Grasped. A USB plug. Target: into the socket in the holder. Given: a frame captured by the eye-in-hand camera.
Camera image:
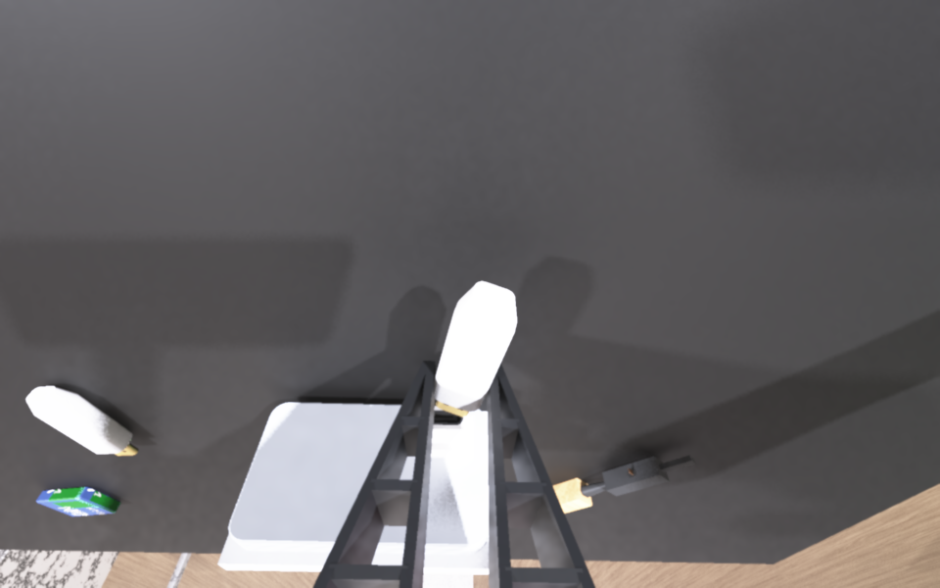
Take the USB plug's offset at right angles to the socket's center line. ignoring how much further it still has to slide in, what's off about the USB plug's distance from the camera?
it's too close
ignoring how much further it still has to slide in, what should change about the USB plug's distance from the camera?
make it farther
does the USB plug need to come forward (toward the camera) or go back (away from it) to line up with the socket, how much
back, 5.5 mm
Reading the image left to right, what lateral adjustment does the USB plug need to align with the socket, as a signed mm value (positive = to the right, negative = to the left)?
-1.8 mm
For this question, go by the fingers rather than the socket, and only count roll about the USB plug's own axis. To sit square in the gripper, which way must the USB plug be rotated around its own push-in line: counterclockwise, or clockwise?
It must be rotated counterclockwise, by 14 degrees.
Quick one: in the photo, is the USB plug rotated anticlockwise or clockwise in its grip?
It's rotated clockwise in its grip.
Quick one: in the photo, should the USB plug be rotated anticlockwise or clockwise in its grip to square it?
It should be rotated anticlockwise in its grip.
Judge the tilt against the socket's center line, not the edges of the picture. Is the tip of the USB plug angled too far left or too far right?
Too far left
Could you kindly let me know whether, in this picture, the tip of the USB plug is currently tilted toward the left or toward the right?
The tip is tilted toward the left.
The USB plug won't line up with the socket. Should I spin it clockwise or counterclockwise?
Spin it 14° counterclockwise.
